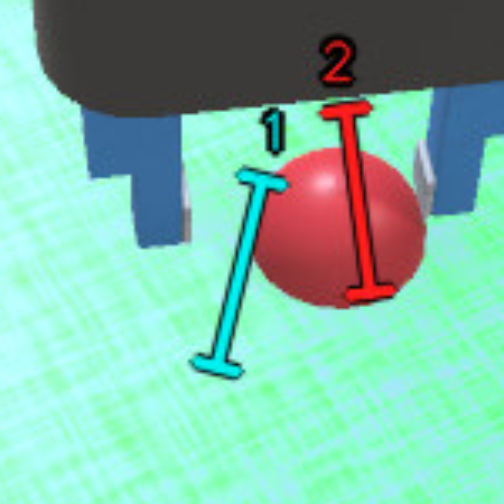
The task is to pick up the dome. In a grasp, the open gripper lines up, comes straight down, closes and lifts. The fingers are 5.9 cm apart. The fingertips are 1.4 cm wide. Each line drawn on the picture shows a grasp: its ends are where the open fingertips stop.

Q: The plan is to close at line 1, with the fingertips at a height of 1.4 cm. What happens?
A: A finger hits the dome on the way in.
